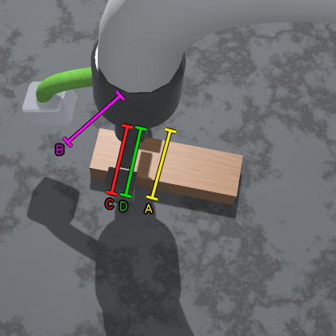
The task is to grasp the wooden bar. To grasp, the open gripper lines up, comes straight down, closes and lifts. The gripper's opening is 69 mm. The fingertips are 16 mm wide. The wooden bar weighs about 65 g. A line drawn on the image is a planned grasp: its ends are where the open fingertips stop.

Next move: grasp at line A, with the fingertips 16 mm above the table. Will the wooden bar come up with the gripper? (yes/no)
yes
